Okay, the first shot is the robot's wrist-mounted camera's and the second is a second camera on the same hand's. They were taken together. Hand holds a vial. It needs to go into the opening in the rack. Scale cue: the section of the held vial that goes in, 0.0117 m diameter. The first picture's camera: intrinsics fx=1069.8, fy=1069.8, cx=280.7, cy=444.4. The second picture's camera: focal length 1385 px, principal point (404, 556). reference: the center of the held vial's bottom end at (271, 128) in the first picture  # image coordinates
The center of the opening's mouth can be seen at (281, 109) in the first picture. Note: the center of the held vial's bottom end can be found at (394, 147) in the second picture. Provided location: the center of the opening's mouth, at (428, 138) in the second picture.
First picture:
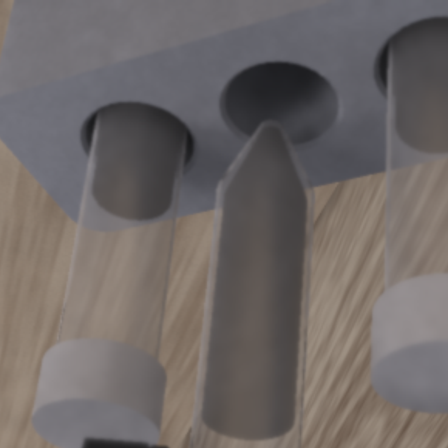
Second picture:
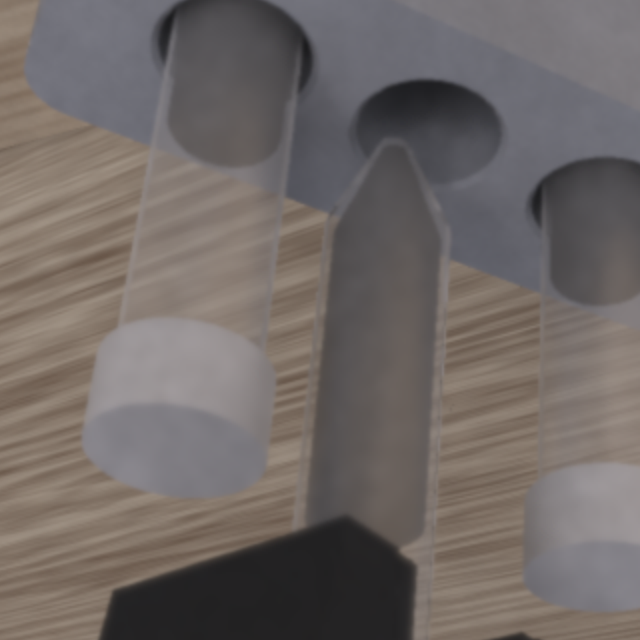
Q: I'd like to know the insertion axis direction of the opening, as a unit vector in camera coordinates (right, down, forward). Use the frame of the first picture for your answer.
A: [0.06, -0.89, 0.45]
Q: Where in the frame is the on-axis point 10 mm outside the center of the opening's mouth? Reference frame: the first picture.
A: (276, 173)
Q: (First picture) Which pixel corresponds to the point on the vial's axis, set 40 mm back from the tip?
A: (248, 413)
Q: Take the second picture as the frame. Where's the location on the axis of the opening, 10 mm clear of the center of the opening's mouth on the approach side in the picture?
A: (422, 221)
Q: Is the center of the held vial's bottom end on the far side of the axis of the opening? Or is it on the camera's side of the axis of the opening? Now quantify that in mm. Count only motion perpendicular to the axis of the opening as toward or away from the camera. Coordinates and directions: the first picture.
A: far side, 3.3 mm
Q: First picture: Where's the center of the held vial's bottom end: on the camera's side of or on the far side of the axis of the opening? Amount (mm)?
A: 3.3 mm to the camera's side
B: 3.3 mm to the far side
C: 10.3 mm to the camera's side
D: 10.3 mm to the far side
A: B
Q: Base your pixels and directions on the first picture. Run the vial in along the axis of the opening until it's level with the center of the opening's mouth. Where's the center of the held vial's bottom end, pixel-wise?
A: (271, 127)
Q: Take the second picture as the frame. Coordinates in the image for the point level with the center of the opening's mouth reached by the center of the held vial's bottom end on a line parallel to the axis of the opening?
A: (394, 146)
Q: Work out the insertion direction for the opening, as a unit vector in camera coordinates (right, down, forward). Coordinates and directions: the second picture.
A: [0.06, -0.89, 0.45]
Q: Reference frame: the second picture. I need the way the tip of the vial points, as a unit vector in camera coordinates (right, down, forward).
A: [0.06, -0.89, 0.45]
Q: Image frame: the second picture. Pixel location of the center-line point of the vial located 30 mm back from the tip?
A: (373, 414)
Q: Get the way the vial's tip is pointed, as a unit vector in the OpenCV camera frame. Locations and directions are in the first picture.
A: [0.06, -0.89, 0.45]
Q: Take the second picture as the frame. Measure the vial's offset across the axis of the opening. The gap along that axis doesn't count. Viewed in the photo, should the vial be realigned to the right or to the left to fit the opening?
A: Right
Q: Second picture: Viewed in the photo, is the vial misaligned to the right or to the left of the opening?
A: Left
